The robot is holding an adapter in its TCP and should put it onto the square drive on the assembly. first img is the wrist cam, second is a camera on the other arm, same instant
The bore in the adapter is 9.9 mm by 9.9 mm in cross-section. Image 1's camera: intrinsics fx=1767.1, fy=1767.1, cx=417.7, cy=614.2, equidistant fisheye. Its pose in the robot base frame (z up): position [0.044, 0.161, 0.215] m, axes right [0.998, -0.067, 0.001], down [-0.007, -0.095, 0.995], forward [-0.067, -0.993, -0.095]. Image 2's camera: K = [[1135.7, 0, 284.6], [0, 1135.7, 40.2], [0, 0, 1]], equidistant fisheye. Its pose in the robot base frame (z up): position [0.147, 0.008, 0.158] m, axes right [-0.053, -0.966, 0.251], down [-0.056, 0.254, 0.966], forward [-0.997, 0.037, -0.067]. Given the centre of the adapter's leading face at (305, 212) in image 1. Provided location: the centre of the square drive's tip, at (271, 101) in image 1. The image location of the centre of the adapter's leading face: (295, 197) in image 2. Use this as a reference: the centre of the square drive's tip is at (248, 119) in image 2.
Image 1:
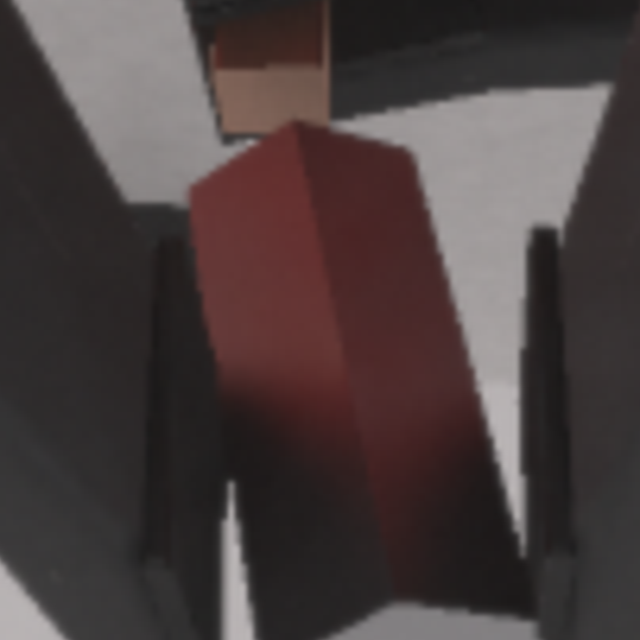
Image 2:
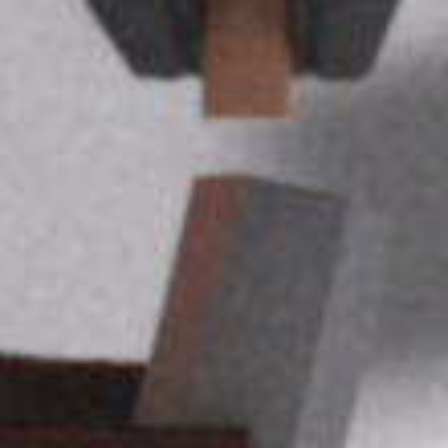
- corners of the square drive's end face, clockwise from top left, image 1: (211, 70), (322, 65), (330, 130), (224, 134)
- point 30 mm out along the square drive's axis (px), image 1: (263, 406)
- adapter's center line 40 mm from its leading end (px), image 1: (383, 584)
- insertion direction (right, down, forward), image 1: [-0.02, -0.94, 0.34]
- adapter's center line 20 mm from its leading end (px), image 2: (252, 377)
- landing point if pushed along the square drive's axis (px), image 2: (295, 119)
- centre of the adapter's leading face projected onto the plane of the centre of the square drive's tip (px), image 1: (307, 134)
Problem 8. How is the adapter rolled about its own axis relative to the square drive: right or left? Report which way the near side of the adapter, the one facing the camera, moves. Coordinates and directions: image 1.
right
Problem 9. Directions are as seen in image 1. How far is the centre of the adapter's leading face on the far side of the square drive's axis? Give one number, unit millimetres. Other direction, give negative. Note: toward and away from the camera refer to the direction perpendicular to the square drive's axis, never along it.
4.9
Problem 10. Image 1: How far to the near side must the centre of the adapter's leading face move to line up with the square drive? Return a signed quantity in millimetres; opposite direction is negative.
4.9
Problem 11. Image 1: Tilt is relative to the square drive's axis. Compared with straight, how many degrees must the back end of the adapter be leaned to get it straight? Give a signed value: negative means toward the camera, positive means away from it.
+14°
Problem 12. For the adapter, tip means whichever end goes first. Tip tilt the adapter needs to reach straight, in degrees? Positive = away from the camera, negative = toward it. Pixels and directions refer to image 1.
-14°
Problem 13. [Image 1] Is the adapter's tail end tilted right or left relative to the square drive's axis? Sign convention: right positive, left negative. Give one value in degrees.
8
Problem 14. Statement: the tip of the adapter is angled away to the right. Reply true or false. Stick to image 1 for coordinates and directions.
false
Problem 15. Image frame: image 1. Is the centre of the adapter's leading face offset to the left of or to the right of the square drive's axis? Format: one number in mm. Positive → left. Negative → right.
-3.2
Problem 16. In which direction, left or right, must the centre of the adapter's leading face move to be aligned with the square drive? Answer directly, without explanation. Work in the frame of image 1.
left
